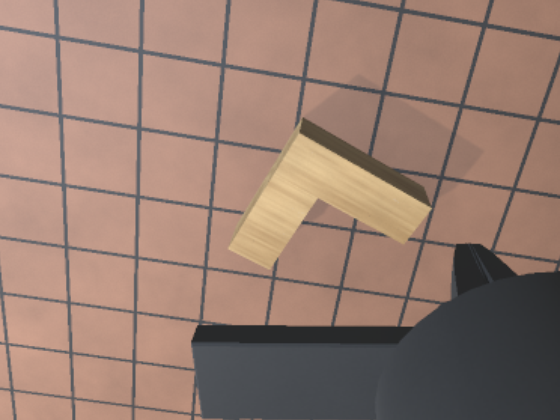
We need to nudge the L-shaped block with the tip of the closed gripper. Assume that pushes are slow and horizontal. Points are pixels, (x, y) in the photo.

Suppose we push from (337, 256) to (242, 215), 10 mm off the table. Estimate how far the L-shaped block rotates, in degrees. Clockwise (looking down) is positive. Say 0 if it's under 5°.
32
